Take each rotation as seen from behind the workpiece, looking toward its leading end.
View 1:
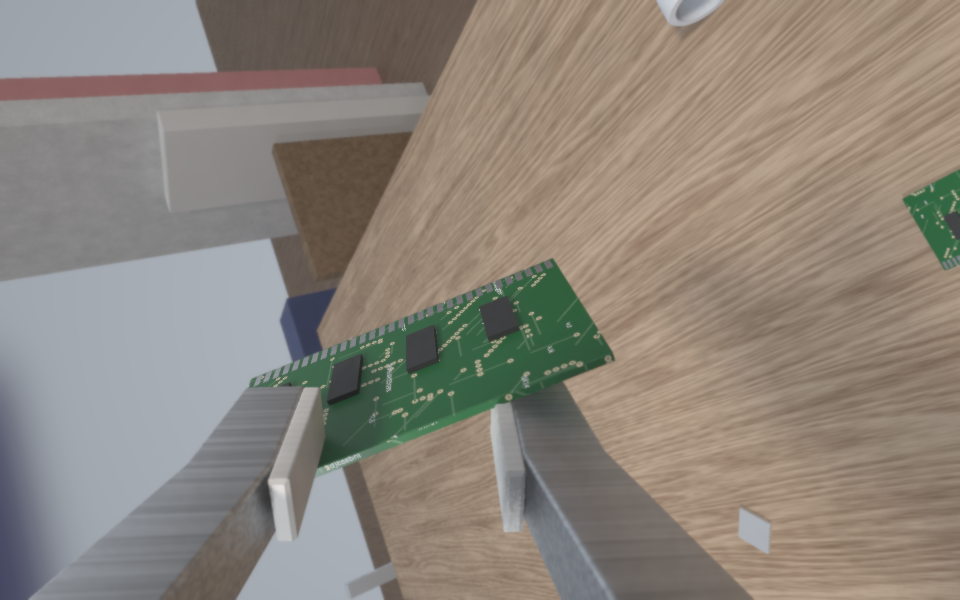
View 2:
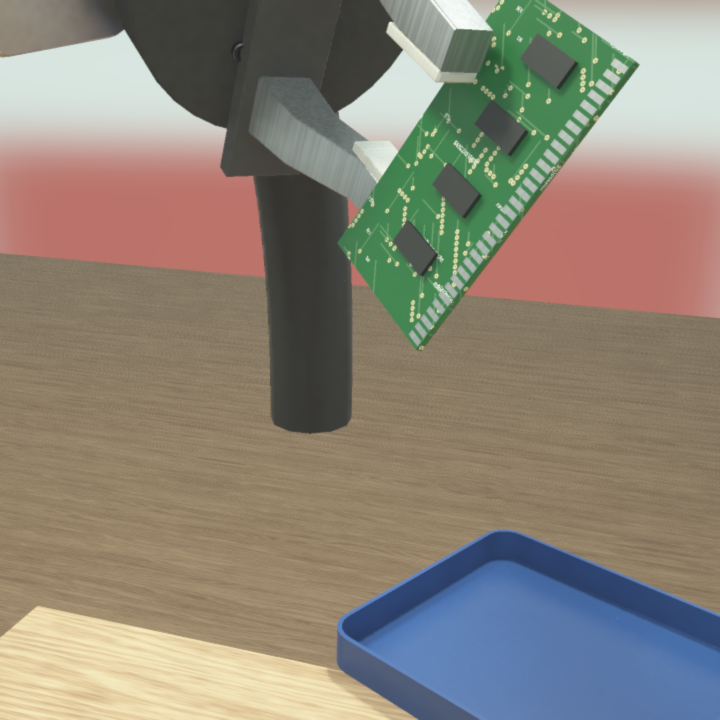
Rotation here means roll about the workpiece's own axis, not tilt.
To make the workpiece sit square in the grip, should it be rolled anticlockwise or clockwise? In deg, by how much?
22° clockwise

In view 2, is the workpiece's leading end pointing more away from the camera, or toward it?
Toward
